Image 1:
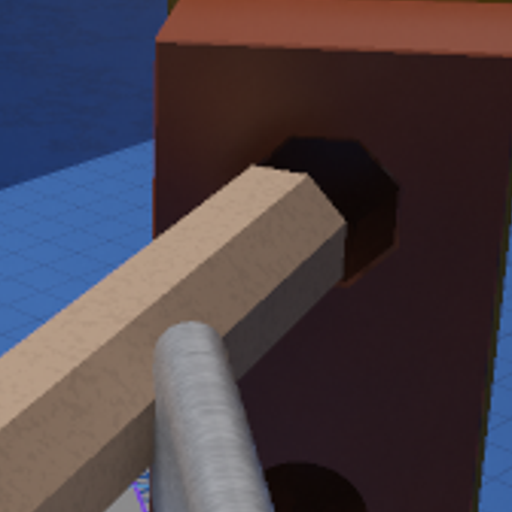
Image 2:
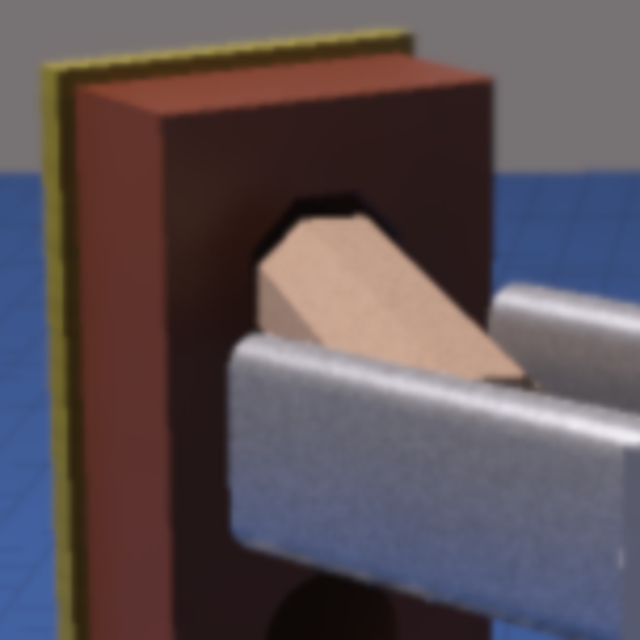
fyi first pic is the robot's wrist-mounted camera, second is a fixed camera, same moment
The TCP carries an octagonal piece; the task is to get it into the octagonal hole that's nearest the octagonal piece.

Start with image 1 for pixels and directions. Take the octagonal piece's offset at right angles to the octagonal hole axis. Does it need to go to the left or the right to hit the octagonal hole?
right
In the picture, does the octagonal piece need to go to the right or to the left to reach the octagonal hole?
It needs to go to the right.
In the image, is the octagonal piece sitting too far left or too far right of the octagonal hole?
Left
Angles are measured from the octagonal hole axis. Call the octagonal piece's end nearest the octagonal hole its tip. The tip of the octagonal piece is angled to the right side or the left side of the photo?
It is angled to the right side.
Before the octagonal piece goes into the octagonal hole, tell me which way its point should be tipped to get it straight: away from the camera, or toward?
Away
